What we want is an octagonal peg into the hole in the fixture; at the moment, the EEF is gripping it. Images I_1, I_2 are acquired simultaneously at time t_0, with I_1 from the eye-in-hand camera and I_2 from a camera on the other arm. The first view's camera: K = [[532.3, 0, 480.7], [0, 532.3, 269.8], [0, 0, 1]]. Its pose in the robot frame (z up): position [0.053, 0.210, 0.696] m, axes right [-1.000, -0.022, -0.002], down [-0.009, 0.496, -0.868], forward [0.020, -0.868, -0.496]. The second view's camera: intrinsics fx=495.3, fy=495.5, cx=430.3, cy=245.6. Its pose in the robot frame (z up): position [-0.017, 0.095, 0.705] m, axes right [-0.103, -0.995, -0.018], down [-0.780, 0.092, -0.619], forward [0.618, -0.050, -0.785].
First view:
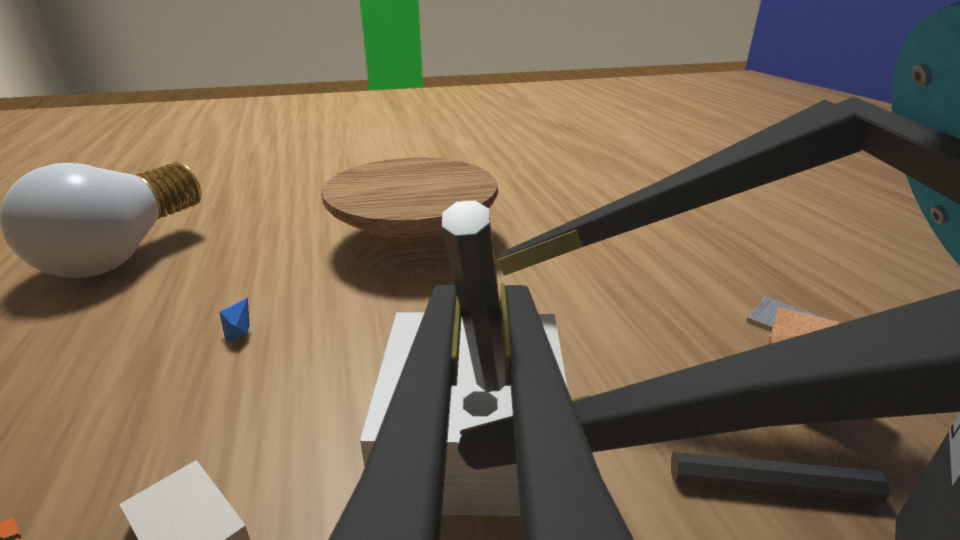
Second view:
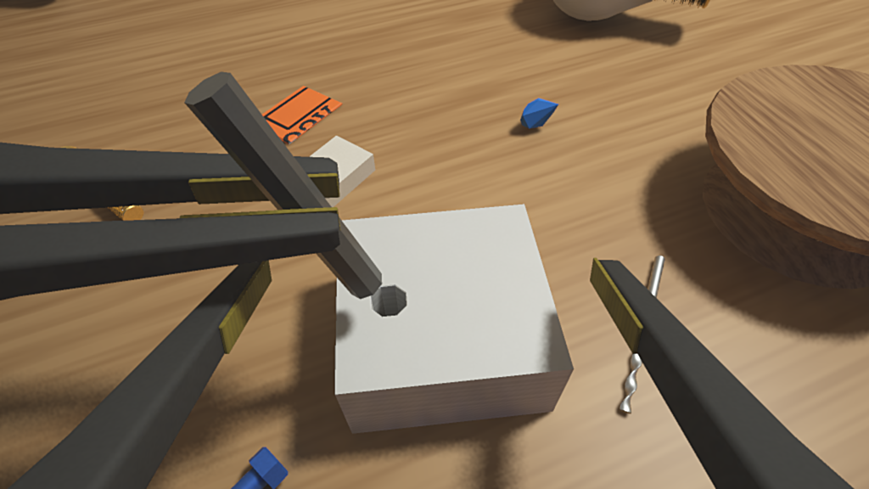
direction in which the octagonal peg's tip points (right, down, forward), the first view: [0.10, 0.64, 0.76]
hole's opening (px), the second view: (388, 300)
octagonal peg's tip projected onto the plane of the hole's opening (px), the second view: (372, 312)
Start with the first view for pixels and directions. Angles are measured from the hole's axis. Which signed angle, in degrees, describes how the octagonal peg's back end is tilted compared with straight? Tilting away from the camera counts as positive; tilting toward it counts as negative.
-20°
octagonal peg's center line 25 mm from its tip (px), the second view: (311, 216)
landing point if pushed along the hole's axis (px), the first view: (491, 415)
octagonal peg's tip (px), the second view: (366, 283)
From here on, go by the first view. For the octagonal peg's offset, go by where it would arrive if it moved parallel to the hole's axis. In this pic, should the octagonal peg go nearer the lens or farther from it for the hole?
Farther
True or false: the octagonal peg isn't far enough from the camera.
True
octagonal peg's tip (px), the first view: (492, 376)
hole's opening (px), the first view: (480, 403)
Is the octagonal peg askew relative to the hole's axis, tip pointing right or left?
right
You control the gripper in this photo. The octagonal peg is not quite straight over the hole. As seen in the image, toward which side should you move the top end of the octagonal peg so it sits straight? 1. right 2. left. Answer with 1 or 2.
1
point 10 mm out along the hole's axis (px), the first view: (480, 375)
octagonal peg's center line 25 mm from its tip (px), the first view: (482, 321)
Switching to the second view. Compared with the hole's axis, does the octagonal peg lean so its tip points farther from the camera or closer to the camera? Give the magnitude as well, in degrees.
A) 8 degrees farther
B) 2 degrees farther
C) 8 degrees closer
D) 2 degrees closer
C
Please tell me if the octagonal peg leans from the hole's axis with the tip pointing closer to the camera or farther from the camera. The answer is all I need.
closer
